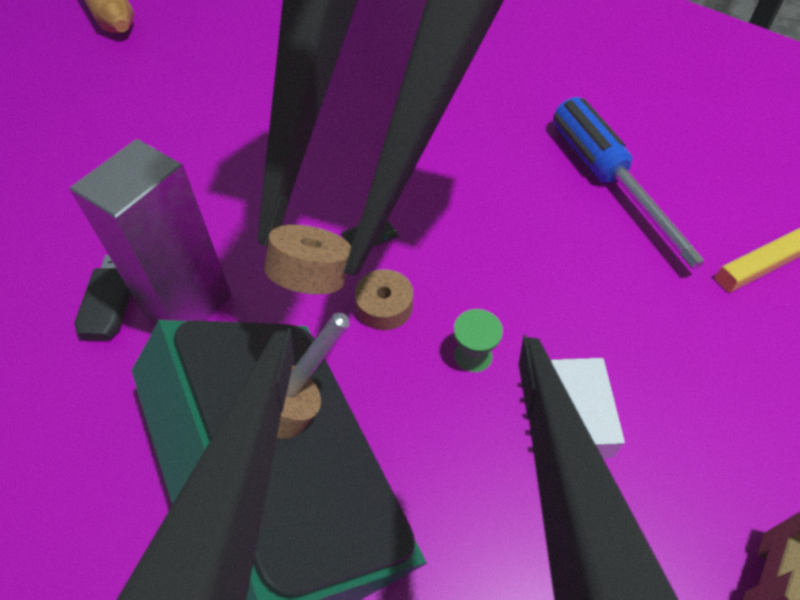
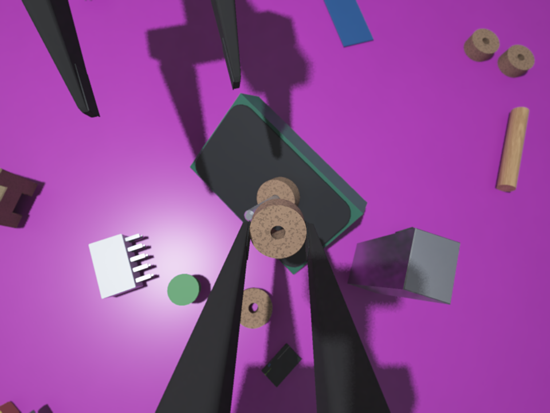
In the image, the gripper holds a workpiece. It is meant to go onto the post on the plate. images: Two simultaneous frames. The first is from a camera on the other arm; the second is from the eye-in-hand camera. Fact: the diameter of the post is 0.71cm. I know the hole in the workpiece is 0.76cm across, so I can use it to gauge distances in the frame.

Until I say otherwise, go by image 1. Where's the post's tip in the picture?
(343, 317)
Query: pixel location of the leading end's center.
(304, 274)
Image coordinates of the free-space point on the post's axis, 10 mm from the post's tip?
(357, 299)
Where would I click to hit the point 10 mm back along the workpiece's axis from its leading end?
(309, 249)
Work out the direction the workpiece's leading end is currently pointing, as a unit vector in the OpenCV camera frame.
[-0.24, 0.85, 0.46]
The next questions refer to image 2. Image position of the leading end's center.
(278, 224)
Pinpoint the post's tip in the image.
(248, 216)
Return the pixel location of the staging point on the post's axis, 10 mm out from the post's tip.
(240, 221)
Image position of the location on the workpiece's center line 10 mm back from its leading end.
(277, 230)
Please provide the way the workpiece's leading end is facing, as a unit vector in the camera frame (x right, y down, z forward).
[0.02, -0.29, 0.96]
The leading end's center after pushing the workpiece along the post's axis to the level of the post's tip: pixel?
(281, 221)
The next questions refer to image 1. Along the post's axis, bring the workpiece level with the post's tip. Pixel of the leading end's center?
(298, 284)
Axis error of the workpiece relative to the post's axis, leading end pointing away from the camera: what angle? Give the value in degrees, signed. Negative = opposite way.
-2
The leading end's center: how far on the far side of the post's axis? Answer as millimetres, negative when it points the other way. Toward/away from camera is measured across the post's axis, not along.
0.7
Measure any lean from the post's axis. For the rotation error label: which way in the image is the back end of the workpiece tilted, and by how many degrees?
Left, 20°
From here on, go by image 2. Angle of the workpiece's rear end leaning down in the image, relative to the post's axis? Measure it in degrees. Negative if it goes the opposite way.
1
